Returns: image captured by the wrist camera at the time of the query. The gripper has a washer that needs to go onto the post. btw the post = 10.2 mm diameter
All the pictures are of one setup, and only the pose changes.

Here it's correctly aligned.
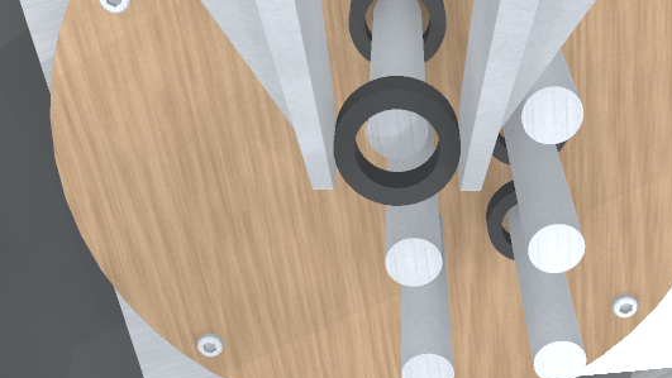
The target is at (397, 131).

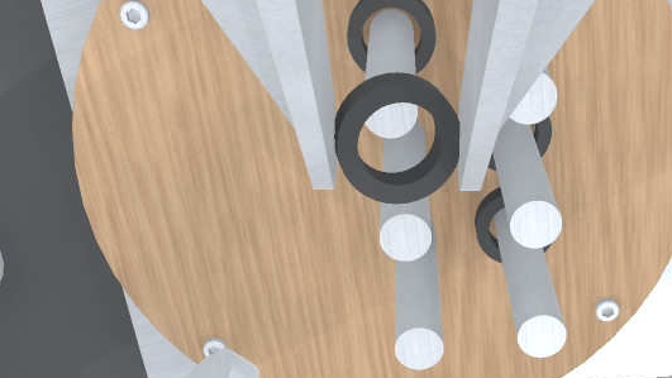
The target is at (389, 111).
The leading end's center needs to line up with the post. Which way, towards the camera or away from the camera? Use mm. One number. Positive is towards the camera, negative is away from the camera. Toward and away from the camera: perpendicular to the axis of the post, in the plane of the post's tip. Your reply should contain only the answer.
-3.1
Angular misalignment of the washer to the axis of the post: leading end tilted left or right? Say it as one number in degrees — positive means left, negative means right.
10
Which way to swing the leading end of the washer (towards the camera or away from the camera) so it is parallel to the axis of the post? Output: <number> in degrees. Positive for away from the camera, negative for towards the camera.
-1
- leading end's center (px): (394, 133)
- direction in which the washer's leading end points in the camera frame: [-0.22, -0.47, 0.86]

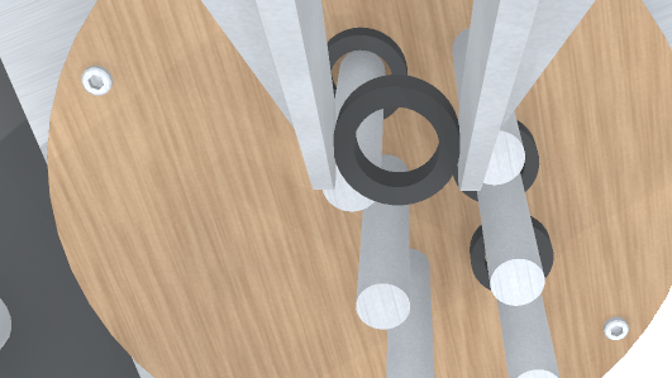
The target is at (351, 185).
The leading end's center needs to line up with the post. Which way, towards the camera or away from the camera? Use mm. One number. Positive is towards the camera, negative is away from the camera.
-12.6
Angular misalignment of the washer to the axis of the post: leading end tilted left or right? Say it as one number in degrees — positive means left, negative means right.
-2
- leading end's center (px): (398, 133)
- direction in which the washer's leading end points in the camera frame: [0.00, -0.54, 0.84]

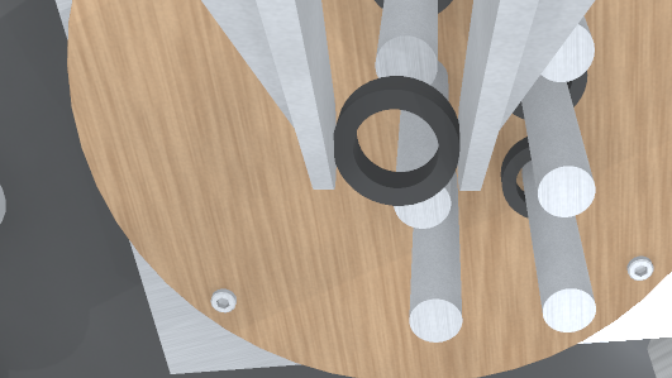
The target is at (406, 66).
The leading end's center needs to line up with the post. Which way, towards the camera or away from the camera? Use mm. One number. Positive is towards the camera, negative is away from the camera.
9.3
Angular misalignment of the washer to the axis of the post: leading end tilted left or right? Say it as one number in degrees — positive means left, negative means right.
-3
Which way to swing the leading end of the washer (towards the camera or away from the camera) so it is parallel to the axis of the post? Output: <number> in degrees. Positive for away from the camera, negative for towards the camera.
0
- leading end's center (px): (398, 134)
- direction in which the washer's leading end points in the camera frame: [0.04, -0.57, 0.82]
